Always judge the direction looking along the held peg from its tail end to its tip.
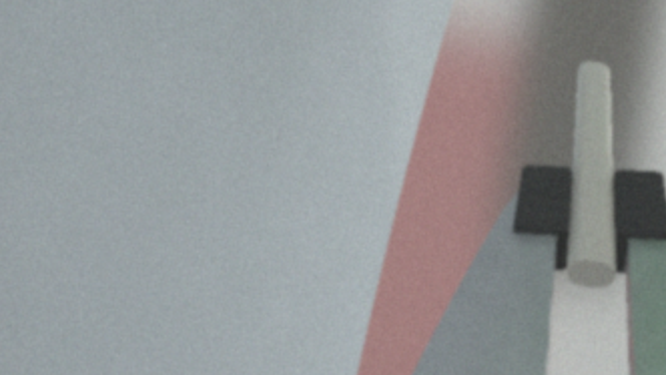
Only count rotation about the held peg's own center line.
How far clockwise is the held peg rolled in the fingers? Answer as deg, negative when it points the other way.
6
